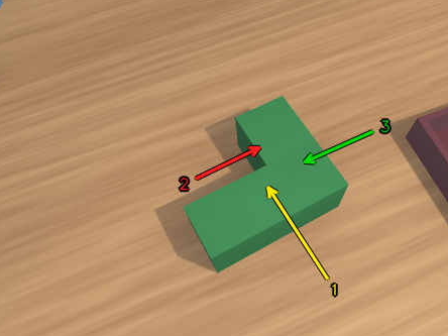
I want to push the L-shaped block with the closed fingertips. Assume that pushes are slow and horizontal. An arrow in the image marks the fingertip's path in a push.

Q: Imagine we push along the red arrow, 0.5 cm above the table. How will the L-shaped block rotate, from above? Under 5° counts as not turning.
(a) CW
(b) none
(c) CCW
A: a
